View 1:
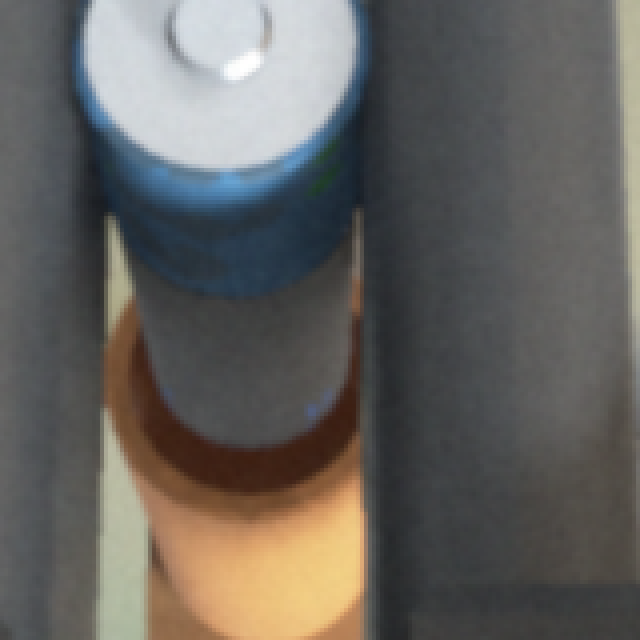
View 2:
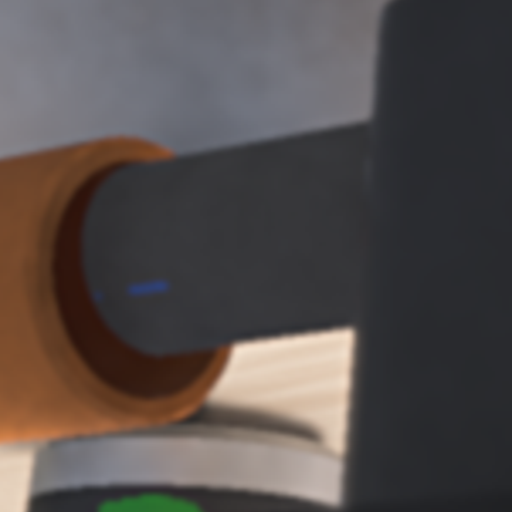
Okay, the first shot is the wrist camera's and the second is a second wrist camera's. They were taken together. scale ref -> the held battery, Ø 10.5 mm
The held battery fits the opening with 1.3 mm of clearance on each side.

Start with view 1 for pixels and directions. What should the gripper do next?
Move the held battery 1.1 mm toward the bottom of the picture. Then guide it straight in.
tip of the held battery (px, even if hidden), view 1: (251, 352)
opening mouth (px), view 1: (251, 373)
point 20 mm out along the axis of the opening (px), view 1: (239, 267)
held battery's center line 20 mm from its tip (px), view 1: (240, 242)
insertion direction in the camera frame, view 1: [0.00, 0.32, 0.95]
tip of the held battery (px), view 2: (150, 259)
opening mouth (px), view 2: (146, 279)
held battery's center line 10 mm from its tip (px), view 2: (299, 235)
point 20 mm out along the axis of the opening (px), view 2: (455, 230)
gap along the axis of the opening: 0.2 mm
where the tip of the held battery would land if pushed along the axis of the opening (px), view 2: (148, 259)
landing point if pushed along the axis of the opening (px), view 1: (251, 353)
